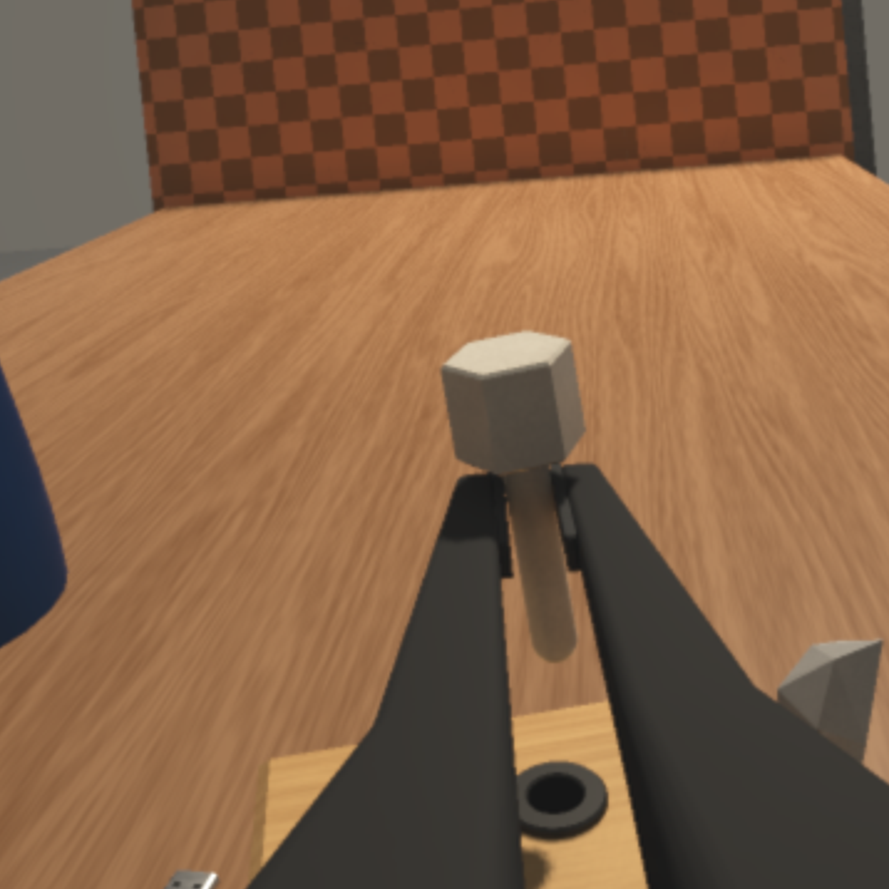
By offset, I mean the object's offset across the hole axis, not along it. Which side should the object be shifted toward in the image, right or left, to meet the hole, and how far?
Left, 2.0 mm

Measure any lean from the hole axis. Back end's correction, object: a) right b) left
a

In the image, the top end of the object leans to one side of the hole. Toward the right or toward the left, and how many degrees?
Toward the left, 4°

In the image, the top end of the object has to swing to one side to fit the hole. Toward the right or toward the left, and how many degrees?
Toward the right, 4°

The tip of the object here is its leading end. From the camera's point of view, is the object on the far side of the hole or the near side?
The far side
